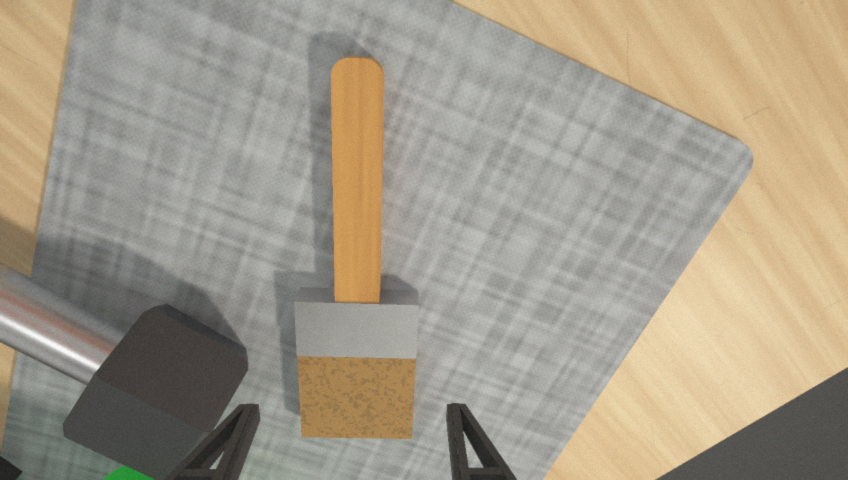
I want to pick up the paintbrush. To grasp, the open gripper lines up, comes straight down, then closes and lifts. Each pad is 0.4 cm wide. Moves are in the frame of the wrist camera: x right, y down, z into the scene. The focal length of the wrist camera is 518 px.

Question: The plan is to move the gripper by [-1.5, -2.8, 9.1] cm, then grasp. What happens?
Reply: The fingers miss it, and close on air.

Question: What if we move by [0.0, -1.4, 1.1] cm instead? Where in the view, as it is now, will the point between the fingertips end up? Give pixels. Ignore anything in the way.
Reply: [360, 332]

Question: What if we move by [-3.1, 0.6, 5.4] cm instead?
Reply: [275, 373]

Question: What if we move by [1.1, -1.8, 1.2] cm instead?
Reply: [410, 313]

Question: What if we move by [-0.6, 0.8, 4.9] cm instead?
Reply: [357, 384]
